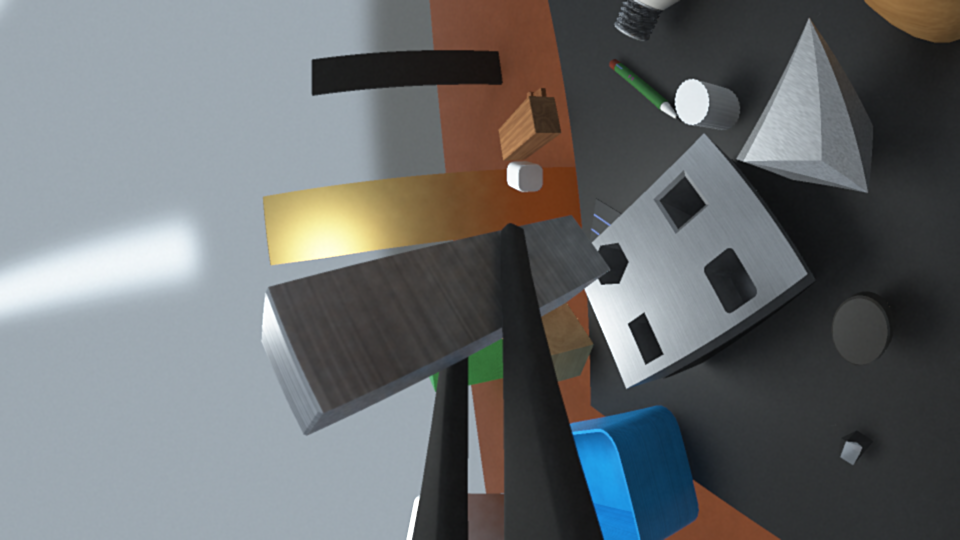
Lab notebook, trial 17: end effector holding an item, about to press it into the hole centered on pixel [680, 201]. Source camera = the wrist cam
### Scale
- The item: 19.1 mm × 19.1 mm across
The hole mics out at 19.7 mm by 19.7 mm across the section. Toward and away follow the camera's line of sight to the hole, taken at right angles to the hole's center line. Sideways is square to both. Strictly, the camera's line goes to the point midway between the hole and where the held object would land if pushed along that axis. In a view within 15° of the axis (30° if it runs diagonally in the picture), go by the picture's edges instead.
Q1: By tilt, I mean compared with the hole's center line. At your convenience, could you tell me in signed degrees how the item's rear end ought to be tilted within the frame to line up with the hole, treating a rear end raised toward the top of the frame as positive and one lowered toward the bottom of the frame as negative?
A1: +12°
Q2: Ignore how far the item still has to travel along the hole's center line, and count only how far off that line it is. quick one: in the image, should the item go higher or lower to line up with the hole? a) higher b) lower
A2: a
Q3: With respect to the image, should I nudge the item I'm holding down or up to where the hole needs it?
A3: up
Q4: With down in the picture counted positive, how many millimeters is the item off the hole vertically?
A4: 33.7 mm
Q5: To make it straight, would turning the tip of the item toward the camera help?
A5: Yes
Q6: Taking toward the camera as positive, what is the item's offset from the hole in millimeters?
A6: 20.0 mm
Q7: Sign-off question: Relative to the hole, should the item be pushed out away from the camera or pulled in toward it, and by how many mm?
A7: Out away from the camera, 20.0 mm
